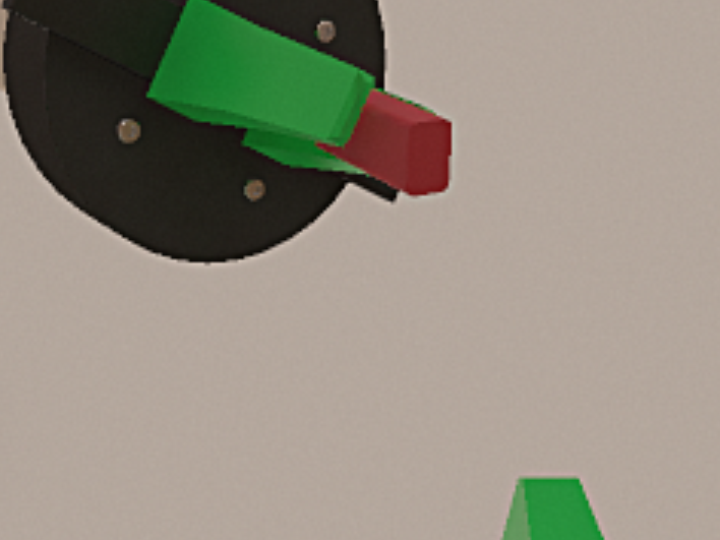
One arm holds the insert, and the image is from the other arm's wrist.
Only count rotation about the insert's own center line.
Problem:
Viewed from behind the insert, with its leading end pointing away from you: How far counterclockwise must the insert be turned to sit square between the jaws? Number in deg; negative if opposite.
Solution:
31
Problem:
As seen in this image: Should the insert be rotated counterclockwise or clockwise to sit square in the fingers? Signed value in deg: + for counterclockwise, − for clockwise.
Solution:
-31
